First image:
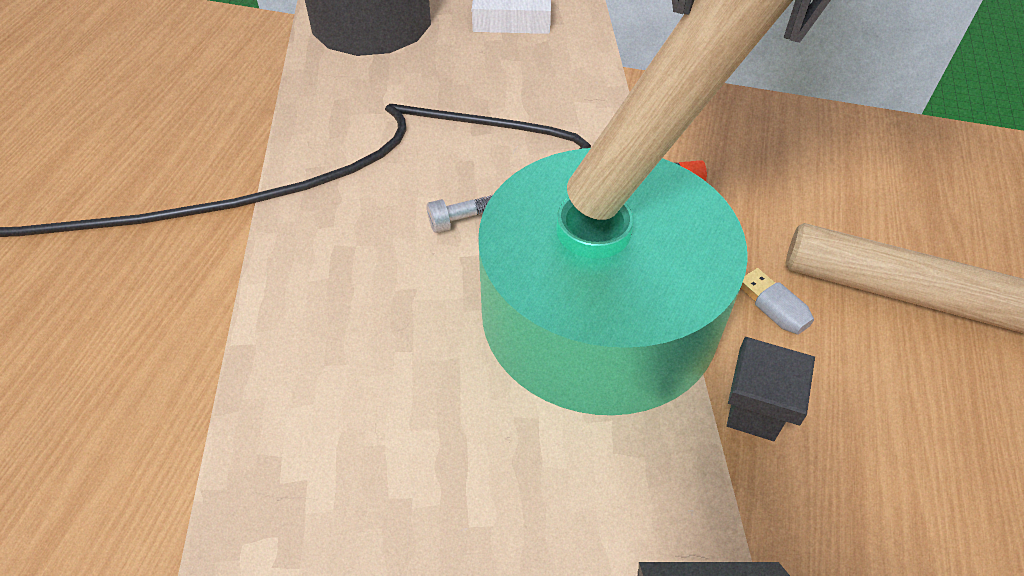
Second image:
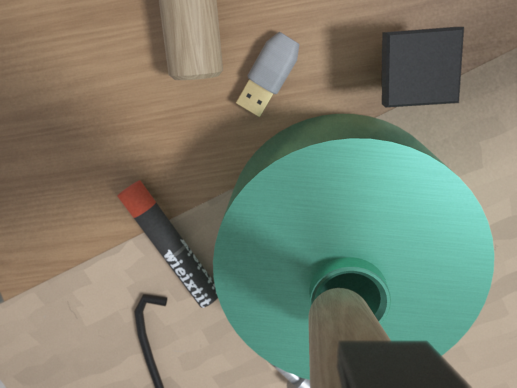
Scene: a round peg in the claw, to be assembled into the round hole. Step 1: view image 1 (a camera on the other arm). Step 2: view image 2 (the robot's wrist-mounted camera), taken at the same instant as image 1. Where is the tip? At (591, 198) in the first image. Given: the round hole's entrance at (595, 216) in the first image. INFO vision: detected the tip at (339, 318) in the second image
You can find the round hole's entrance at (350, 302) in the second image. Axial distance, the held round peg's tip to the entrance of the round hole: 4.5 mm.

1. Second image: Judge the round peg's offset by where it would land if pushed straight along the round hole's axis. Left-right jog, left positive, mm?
-5.0 mm

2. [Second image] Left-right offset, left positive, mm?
5.0 mm

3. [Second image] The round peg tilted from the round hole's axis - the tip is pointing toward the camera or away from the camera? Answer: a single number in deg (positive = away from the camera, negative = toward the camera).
22

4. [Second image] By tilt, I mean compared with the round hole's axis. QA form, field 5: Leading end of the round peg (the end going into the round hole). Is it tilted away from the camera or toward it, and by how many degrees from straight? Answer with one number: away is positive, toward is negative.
22°

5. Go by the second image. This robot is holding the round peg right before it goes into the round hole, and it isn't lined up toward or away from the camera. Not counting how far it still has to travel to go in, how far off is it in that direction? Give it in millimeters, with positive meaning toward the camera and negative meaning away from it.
-2.8 mm

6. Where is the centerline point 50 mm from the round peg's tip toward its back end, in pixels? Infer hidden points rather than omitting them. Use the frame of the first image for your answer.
(656, 112)

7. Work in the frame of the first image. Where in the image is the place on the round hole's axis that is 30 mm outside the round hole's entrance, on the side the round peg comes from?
(603, 158)

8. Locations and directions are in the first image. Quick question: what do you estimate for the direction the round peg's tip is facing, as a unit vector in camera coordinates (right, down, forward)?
[-0.36, 0.48, 0.80]

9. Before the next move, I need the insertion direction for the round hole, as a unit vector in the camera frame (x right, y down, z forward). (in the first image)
[0.00, 0.62, 0.78]

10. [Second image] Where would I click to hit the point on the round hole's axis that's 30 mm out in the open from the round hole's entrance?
(361, 356)

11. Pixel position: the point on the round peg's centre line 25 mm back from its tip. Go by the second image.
(345, 336)

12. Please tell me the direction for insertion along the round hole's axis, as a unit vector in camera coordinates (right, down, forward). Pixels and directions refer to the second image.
[0.07, -0.34, 0.94]

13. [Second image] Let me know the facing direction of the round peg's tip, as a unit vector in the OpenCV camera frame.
[0.10, 0.04, 0.99]

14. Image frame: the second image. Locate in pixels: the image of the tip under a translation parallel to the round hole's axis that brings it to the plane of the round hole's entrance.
(338, 311)

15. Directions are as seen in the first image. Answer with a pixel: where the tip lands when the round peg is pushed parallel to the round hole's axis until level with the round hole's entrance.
(590, 206)
